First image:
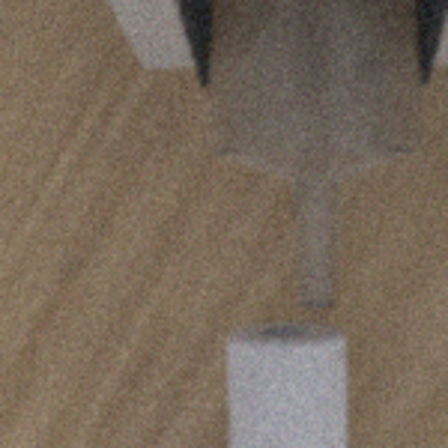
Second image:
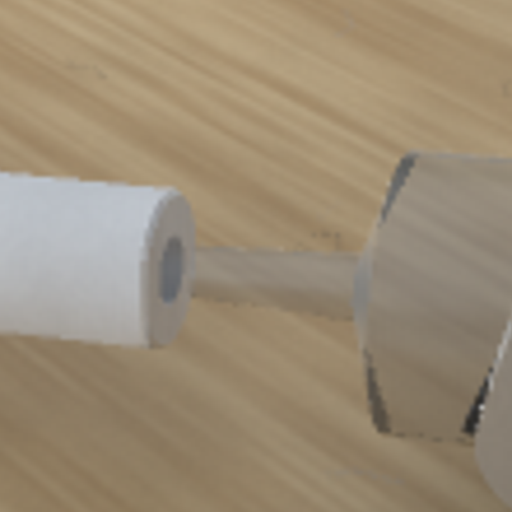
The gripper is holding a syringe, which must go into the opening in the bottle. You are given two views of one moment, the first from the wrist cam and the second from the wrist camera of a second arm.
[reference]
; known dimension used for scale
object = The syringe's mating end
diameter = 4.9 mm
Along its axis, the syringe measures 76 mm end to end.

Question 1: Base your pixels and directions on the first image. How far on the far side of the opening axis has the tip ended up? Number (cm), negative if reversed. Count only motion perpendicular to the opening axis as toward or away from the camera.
-0.30
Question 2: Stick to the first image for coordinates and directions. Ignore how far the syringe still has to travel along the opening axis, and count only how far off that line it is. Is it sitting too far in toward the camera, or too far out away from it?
Too far in toward the camera
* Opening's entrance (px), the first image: (285, 331)
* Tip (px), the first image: (317, 304)
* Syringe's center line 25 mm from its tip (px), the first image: (314, 56)
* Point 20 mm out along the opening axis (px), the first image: (282, 140)
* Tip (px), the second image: (196, 271)
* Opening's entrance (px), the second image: (172, 269)
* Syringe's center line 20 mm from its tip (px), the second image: (460, 298)
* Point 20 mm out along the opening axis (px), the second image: (426, 296)
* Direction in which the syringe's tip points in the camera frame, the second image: [-0.97, -0.09, 0.21]
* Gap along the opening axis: 0.34 cm
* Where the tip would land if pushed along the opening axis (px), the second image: (153, 267)
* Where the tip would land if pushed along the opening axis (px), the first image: (317, 336)
